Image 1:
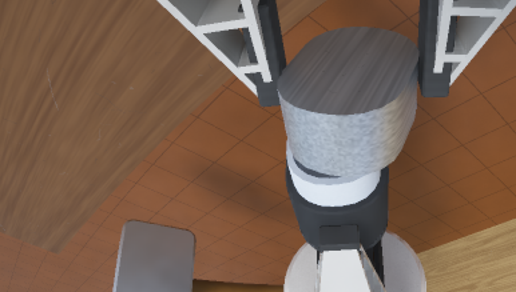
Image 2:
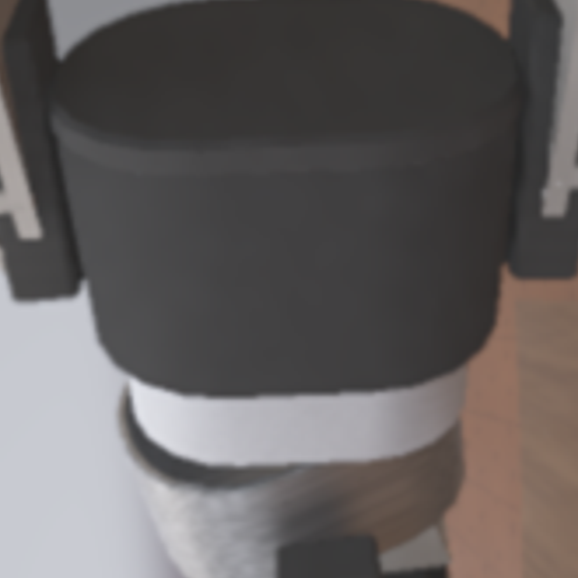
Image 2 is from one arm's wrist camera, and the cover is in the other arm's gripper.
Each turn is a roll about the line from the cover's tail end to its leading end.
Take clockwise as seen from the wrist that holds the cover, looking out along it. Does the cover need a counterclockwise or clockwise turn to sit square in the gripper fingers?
counterclockwise
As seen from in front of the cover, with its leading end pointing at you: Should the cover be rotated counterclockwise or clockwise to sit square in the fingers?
clockwise
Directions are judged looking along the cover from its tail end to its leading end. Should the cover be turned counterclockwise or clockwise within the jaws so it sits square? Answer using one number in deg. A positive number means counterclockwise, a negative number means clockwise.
+22
